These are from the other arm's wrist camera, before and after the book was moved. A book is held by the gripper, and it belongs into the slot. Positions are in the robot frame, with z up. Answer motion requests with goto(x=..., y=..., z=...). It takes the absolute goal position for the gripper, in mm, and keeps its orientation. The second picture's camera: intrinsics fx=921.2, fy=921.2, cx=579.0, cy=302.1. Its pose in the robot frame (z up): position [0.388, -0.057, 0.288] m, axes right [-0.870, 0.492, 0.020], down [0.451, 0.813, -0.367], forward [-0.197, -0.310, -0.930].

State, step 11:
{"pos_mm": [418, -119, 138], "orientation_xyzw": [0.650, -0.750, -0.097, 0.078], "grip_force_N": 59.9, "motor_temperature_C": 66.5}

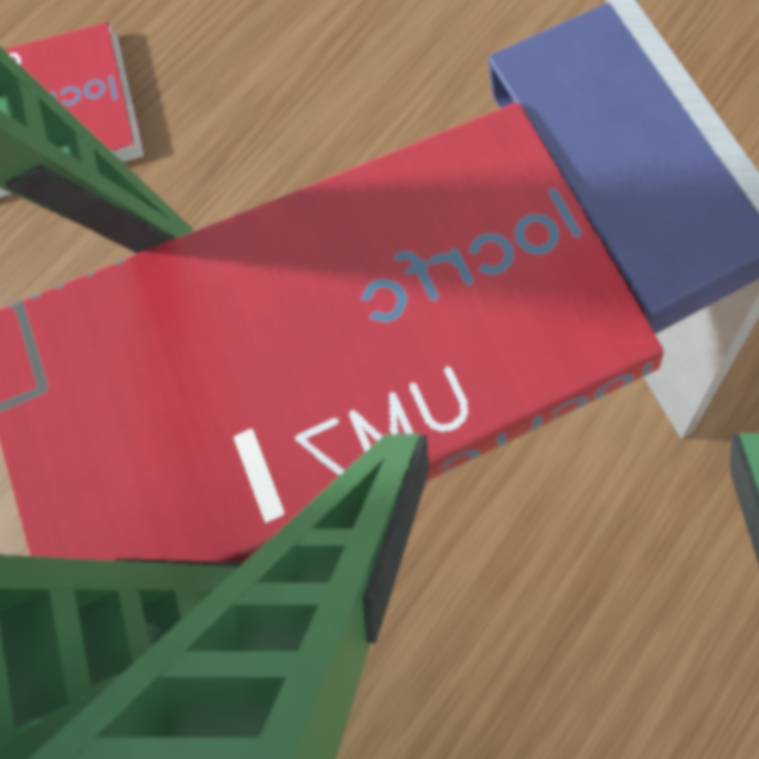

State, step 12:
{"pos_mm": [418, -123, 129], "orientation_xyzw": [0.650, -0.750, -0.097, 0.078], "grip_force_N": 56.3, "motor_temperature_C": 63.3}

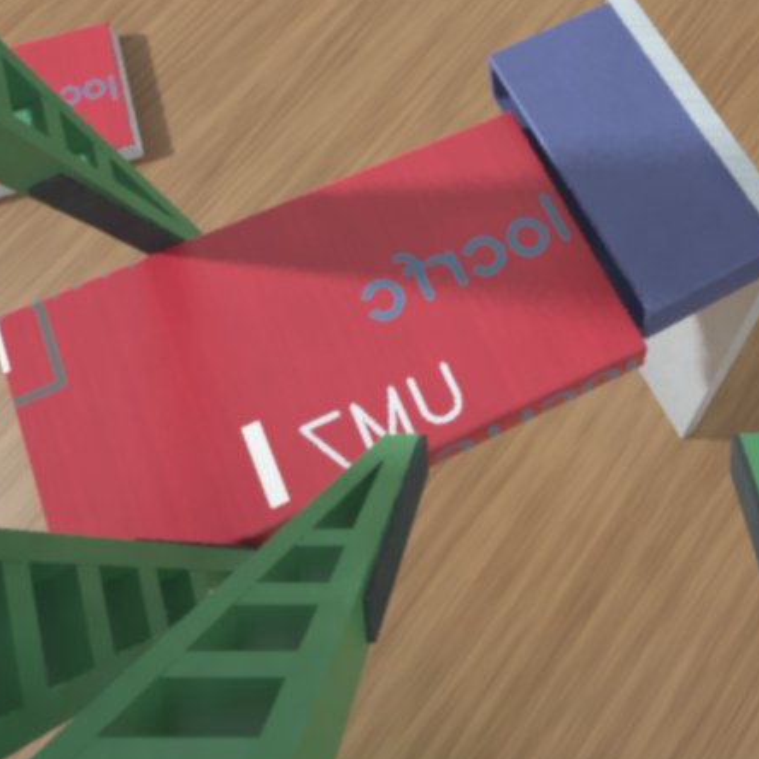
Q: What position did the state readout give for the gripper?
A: [418, -123, 129]
